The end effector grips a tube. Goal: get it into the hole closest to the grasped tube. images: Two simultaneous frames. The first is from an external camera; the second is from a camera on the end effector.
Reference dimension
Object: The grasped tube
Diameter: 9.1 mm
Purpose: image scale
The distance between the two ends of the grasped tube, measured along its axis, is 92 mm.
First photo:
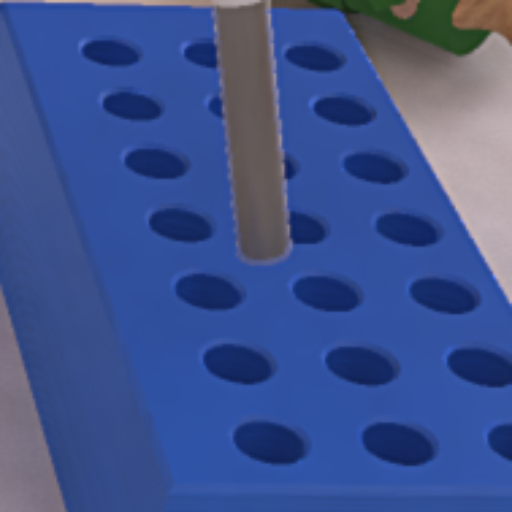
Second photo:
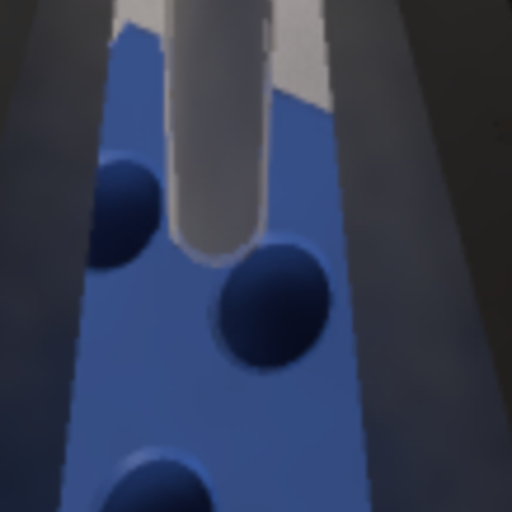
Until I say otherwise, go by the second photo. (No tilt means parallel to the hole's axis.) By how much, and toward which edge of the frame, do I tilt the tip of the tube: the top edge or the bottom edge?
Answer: 5° toward the top edge
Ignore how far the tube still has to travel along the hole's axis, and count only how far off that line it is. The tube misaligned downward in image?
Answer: Yes
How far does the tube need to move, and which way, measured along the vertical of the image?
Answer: 1.6 mm toward the top
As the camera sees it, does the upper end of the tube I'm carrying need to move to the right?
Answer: No
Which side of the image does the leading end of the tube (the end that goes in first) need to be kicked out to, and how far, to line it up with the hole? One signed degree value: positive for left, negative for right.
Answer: -18°
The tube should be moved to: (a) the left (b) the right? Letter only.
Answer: a
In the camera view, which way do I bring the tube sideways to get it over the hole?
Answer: To the left
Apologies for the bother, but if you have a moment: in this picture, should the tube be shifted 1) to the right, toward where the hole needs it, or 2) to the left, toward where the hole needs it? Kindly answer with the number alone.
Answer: 2
